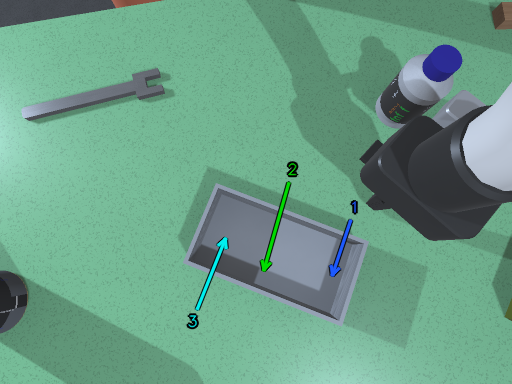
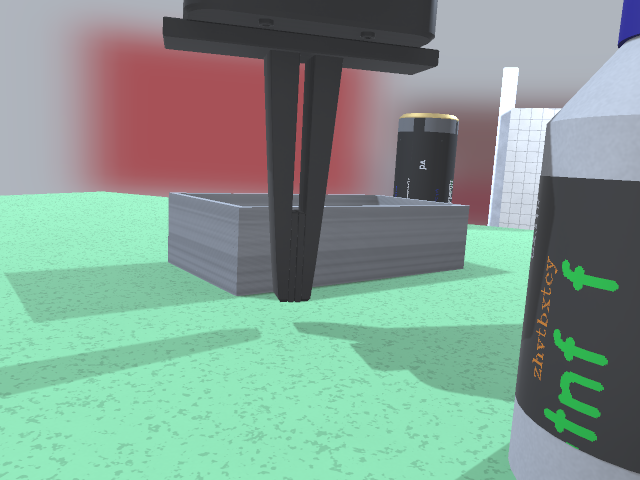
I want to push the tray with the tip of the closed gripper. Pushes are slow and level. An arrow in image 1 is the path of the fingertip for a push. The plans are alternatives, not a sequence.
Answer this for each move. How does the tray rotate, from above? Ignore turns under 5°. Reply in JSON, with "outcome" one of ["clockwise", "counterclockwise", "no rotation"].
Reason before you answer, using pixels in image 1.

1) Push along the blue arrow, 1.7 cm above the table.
Center of mass: (274, 252)
Path: (350, 220) to (332, 274)
Looking along the push, its line passes 6.5 cm left of the center of mass.
Pushing on the left turns it clockwise.
Answer: {"outcome": "clockwise"}

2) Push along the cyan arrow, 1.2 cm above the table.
Center of mass: (274, 252)
Path: (197, 308) to (225, 239)
Looking along the push, its line passes 5.5 cm left of the center of mass.
Pushing on the left turns it clockwise.
Answer: {"outcome": "clockwise"}
